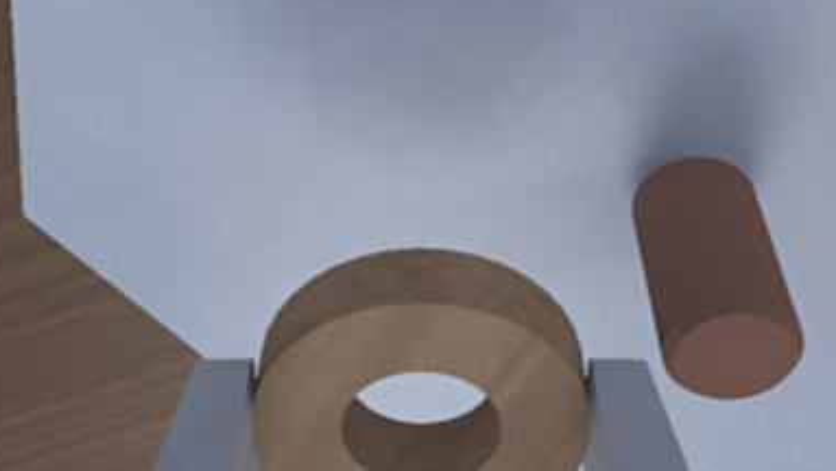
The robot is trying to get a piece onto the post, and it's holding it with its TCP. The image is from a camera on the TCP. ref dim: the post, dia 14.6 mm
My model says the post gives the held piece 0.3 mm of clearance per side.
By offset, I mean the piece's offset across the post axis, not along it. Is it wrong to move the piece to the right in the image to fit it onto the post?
No

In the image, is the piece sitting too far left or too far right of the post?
Left

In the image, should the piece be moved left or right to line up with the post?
Right

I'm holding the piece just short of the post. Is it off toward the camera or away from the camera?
It's off toward the camera.

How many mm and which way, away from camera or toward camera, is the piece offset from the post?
6.4 mm toward the camera.

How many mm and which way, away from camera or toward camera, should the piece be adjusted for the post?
6.4 mm away from the camera.

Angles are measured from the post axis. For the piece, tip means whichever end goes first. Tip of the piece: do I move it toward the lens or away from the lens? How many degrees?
Toward the lens, 2.2°

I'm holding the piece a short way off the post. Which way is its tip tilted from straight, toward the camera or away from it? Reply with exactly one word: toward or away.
away
